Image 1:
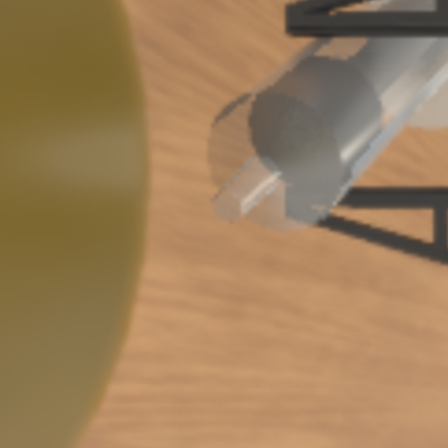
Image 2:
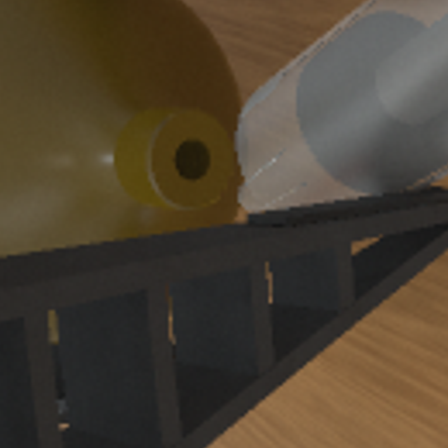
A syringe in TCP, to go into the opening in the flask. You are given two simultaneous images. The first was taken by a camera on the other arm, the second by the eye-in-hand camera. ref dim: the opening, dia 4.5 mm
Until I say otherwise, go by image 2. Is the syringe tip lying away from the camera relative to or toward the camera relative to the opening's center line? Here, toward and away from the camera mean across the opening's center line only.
Toward

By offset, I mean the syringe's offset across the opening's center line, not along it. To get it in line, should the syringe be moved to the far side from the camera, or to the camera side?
To the far side from the camera, 3 mm.

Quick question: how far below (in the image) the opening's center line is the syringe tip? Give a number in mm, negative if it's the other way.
3

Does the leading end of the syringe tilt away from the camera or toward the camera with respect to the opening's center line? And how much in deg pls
Away, 2°

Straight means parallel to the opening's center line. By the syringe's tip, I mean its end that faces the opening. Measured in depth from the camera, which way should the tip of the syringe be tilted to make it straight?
Toward the camera

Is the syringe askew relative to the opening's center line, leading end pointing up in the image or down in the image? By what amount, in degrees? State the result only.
Down, 21°

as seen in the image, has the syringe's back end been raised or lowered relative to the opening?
it's been raised.
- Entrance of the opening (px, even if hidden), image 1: (82, 176)
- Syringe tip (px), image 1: (226, 207)
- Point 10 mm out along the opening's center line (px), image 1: (144, 176)
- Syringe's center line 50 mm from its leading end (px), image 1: (390, 54)
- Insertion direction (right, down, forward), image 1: [-0.35, 0.05, -0.94]
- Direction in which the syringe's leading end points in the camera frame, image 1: [-0.31, 0.41, -0.86]
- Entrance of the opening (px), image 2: (192, 159)
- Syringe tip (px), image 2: (251, 197)
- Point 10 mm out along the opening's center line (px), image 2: (235, 162)
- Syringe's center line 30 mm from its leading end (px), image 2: (431, 72)
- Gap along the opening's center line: 19 mm
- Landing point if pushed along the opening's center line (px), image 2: (166, 188)
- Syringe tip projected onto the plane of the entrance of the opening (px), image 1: (118, 212)

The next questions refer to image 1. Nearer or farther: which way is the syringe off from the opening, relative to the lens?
Nearer
